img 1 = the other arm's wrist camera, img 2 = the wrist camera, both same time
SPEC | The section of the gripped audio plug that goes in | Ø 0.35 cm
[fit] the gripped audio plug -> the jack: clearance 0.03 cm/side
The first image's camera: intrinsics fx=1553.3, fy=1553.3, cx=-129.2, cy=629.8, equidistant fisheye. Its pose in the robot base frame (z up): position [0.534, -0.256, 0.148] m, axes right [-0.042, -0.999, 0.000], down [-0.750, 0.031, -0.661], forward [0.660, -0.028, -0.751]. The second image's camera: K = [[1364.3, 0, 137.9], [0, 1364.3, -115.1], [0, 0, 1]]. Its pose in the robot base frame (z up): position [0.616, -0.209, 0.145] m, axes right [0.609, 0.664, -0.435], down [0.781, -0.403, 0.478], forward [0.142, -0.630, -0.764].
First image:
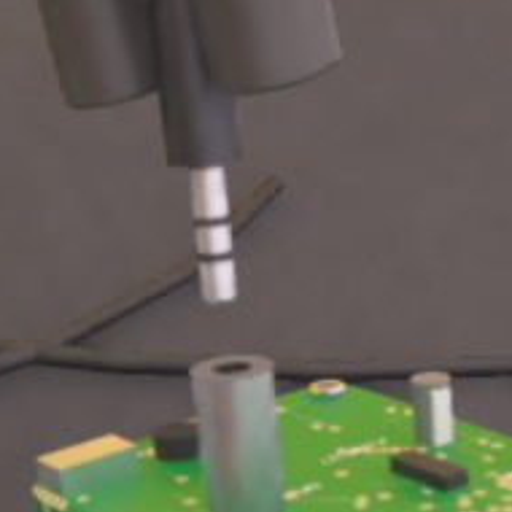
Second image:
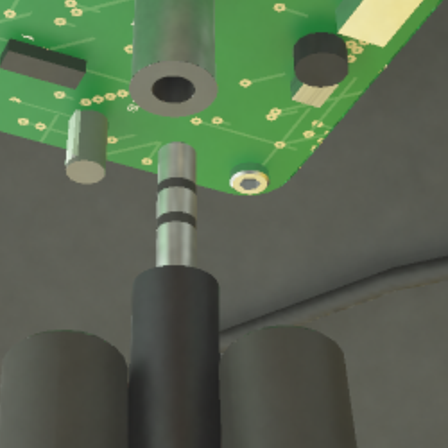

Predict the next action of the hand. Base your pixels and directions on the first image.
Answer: It's lined up and straight, so push it straight in.
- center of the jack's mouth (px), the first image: (231, 368)
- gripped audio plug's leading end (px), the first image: (220, 301)
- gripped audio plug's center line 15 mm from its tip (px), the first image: (203, 151)
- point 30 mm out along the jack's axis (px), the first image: (193, 70)
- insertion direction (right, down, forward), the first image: [0.18, 0.89, 0.41]
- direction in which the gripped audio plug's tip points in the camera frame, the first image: [0.16, 0.91, 0.39]
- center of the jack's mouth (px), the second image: (173, 89)
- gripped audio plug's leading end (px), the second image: (177, 148)
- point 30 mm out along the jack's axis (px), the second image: (168, 384)
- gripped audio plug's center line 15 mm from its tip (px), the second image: (175, 297)
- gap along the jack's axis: 7 mm
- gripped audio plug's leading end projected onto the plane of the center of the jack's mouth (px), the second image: (178, 89)
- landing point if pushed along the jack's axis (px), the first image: (227, 367)
